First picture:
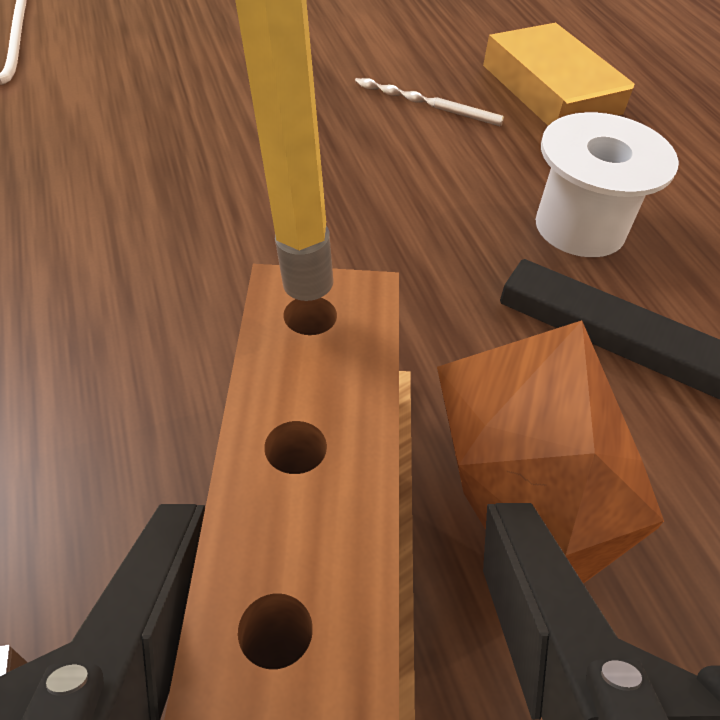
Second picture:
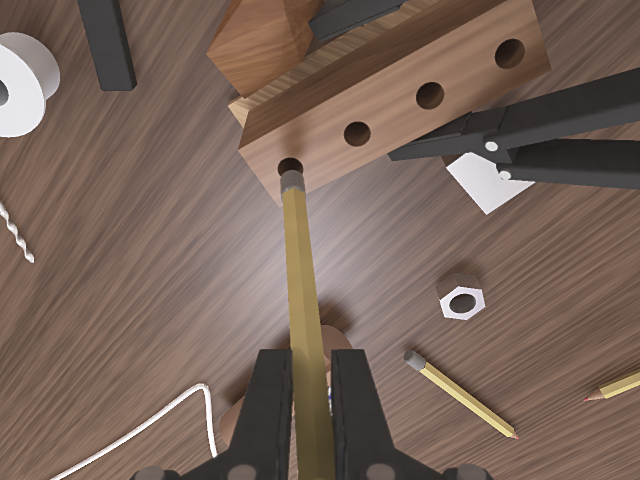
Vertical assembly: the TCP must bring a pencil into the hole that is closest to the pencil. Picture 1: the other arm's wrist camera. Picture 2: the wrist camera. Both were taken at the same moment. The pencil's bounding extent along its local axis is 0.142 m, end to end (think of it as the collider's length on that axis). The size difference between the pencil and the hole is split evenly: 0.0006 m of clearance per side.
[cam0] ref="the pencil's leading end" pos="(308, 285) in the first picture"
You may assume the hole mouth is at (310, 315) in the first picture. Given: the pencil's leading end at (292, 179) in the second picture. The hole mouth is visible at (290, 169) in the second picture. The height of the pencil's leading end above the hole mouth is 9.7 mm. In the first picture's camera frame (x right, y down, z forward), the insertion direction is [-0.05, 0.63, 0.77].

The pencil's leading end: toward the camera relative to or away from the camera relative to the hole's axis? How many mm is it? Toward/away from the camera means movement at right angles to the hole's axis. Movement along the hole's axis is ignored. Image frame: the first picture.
1.1 mm toward

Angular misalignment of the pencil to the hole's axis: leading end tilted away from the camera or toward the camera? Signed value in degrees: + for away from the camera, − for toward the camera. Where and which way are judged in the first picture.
2

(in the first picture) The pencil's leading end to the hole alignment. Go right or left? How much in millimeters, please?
0.3 mm right
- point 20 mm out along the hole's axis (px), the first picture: (309, 241)
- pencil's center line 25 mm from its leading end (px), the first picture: (295, 182)
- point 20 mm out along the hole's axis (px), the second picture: (288, 192)
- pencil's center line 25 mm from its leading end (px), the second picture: (295, 214)
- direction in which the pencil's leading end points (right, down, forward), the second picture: [-0.09, -0.62, 0.78]
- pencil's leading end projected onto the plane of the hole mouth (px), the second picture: (292, 168)
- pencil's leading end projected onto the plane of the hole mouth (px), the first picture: (308, 318)
